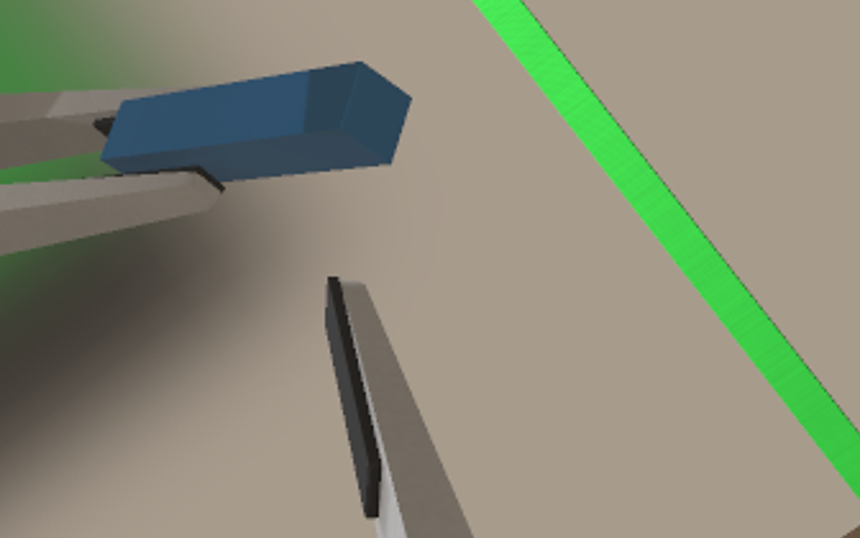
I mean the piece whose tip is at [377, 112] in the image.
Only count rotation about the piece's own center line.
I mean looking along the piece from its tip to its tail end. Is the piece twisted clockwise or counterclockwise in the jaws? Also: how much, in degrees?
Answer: 6 deg counterclockwise
